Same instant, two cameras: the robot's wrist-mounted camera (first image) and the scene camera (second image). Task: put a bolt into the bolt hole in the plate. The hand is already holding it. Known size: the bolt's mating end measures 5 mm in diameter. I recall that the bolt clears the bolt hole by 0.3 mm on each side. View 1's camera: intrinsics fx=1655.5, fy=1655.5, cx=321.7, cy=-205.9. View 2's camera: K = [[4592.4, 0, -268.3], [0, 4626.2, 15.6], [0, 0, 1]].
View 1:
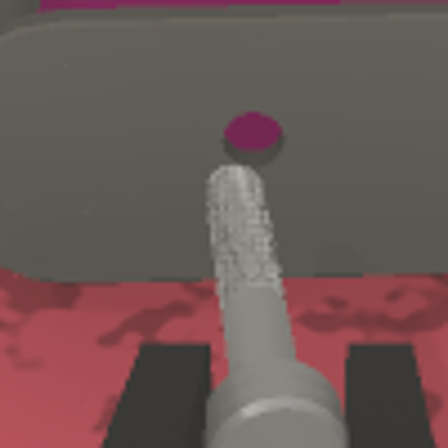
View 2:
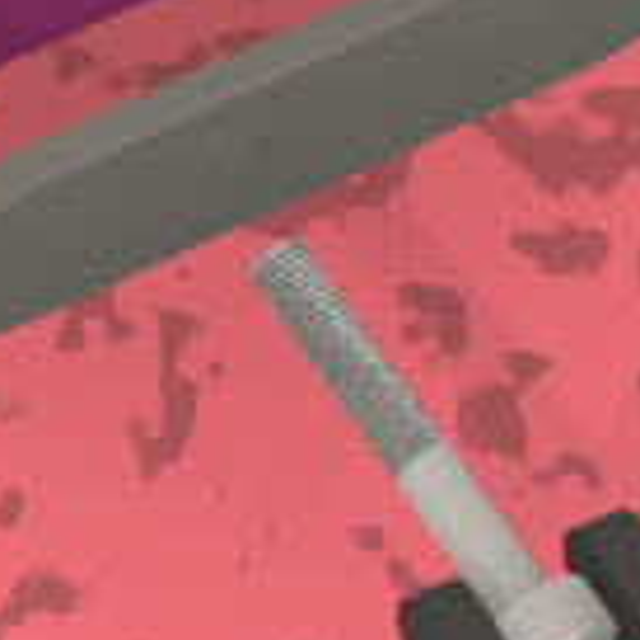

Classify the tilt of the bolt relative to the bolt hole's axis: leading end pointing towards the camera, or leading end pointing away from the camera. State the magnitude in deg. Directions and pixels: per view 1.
Away, 3 degrees

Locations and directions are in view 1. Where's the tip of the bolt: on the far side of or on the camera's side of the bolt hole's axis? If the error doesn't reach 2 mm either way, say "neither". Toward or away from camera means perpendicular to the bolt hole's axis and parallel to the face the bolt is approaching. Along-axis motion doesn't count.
neither

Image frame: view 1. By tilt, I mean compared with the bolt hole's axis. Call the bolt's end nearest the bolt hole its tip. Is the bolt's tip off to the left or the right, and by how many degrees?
The left, 5°

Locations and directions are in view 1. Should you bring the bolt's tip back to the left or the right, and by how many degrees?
The right, 5°
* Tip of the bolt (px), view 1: (233, 189)
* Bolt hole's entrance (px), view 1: (253, 140)
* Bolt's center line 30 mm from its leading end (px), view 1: (267, 390)
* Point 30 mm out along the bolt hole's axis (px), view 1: (256, 333)
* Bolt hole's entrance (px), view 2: (239, 156)
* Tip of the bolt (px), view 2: (273, 258)
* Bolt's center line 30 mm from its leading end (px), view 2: (499, 573)
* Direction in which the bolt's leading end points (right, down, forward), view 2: [-0.50, -0.74, 0.44]
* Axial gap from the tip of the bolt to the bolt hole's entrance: 8.6 mm
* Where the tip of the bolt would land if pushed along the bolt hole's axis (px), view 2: (219, 165)
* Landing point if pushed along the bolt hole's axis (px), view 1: (234, 141)
